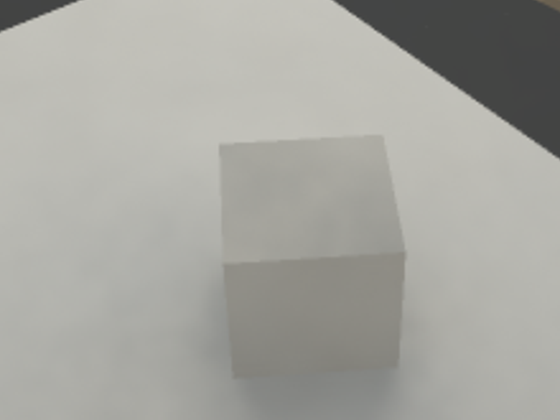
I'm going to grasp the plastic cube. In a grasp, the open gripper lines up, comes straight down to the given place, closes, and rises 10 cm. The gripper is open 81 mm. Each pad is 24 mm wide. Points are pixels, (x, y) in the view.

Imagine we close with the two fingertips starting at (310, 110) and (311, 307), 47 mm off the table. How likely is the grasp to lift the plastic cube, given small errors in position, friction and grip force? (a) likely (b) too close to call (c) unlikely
b
